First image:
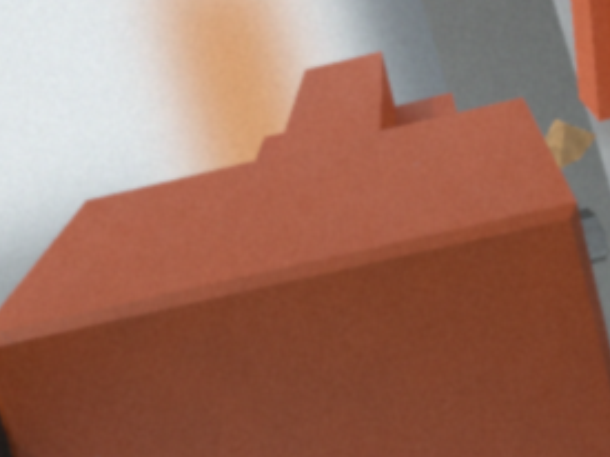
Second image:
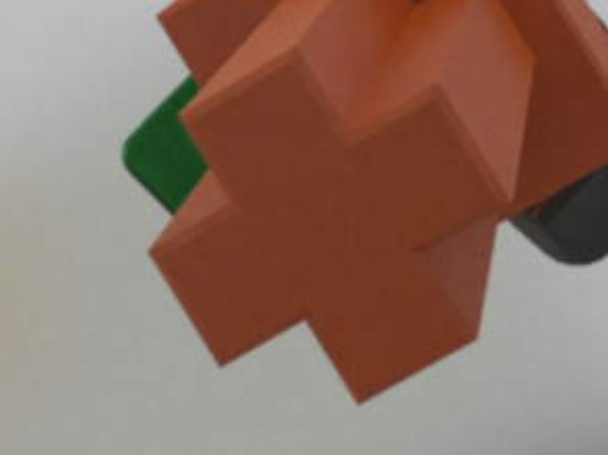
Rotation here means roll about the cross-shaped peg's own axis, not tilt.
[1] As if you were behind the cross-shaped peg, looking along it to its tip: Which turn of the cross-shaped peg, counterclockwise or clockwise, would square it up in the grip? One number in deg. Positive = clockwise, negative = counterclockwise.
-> 17

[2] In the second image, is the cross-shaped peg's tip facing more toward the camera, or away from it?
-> toward

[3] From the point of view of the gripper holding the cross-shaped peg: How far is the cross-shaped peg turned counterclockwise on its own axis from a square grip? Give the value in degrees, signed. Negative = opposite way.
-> 17

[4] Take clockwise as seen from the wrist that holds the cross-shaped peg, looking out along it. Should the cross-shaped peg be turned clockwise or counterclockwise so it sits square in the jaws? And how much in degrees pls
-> clockwise, 17°
